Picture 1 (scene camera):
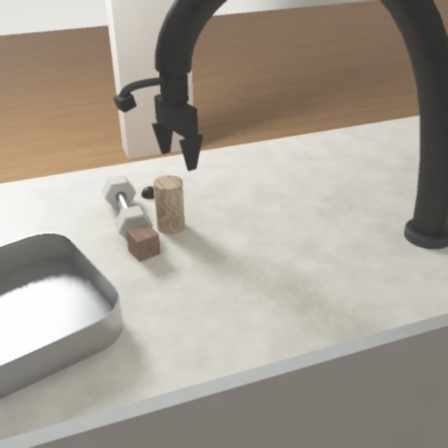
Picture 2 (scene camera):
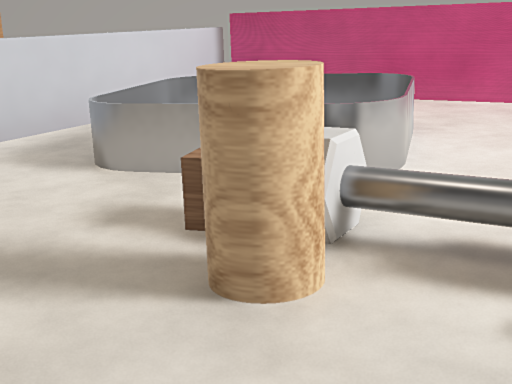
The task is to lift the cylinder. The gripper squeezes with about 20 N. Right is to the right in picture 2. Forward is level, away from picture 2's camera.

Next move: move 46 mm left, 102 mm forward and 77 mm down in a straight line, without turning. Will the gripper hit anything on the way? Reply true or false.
true
